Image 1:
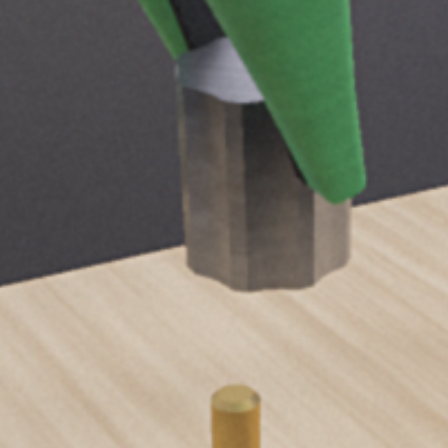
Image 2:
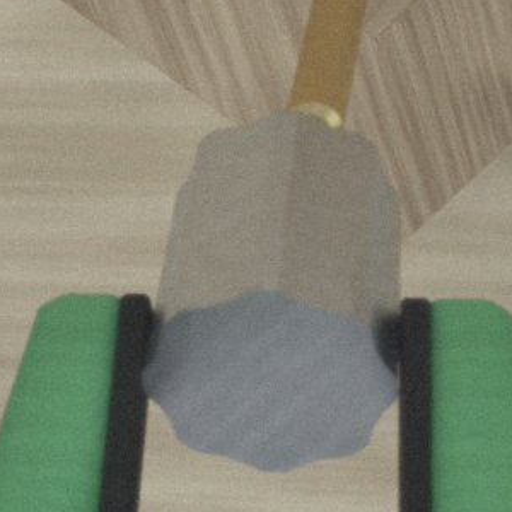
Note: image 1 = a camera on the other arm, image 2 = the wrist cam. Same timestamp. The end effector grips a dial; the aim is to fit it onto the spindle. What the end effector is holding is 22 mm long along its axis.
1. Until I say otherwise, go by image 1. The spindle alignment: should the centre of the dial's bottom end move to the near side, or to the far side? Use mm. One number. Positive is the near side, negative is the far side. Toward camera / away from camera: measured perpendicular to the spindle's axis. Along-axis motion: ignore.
1.7
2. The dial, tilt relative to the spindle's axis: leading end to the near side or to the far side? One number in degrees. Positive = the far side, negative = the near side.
4
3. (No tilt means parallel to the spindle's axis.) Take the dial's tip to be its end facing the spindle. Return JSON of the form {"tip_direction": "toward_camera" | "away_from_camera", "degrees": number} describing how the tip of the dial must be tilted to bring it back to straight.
{"tip_direction": "toward_camera", "degrees": 4}
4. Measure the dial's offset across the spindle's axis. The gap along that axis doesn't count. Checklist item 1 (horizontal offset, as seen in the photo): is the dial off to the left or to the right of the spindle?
Right
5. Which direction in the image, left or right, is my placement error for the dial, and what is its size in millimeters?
Right, 3.9 mm
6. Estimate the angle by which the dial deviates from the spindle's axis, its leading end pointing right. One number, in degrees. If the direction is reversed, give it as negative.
1
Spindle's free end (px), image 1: (235, 393)
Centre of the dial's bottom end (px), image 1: (267, 252)
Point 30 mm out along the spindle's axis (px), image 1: (231, 152)
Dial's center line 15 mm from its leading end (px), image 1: (264, 130)
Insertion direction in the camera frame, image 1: [-0.05, 0.88, 0.47]
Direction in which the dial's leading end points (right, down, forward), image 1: [-0.04, 0.85, 0.53]
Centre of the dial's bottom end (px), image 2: (289, 201)
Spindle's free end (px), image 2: (311, 133)
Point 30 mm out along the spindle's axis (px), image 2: (269, 334)
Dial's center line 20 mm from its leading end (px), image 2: (272, 365)
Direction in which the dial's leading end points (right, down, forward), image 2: [0.05, -0.69, 0.72]
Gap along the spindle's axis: 17.4 mm
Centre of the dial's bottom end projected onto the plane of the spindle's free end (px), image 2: (312, 95)
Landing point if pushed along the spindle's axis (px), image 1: (268, 385)
